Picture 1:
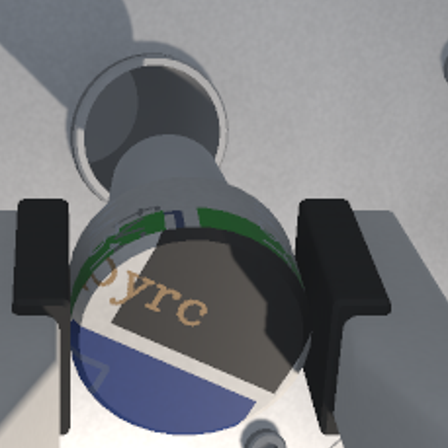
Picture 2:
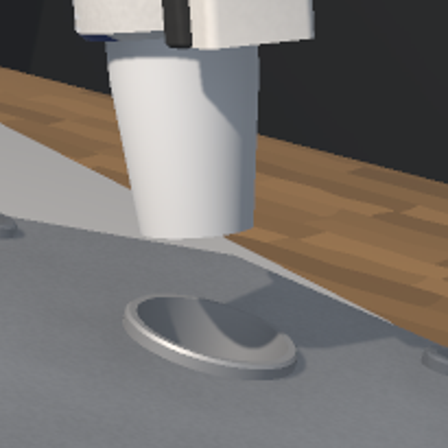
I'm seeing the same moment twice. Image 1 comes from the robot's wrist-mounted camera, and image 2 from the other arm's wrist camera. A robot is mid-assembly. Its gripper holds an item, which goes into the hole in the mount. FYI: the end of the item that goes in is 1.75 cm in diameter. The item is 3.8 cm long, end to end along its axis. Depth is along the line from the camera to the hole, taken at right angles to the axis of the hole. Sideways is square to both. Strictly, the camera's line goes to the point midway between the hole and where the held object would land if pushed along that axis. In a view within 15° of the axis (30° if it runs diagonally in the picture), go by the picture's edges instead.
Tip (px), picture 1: (166, 184)
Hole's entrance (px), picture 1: (152, 136)
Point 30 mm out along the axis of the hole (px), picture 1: (235, 172)
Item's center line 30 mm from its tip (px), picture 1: (185, 303)
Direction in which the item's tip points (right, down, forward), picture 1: [0.00, -0.48, 0.88]
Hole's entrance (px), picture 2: (212, 328)
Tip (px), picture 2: (196, 229)
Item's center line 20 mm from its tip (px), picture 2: (183, 63)
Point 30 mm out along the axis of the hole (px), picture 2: (275, 93)
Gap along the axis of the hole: 11.5 mm
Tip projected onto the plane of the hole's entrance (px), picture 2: (173, 317)
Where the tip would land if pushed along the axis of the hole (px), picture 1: (138, 170)
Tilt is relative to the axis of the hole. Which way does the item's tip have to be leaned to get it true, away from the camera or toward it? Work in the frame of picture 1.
Toward
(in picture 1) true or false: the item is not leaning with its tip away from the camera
false
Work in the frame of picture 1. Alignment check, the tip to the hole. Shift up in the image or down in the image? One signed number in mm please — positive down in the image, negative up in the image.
-4.7
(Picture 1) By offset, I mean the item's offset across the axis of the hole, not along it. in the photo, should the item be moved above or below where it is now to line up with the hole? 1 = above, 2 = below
1
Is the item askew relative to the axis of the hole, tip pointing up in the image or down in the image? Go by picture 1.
Up
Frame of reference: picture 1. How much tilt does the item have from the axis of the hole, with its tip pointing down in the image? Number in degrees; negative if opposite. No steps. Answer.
-19
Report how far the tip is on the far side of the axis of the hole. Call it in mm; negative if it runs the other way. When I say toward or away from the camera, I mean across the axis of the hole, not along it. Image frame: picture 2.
0.1
